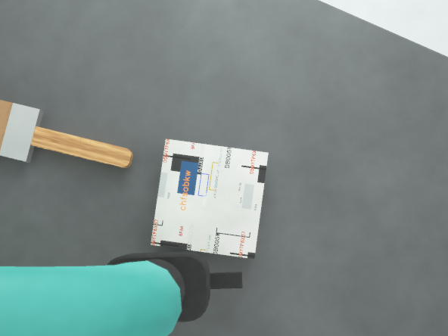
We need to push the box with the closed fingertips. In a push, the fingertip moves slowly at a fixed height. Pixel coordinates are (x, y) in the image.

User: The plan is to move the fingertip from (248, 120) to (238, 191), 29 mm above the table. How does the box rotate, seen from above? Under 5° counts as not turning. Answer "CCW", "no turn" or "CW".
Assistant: CW

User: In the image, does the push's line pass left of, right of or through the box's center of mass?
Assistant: Right of it

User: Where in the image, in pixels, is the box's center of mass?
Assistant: (210, 199)
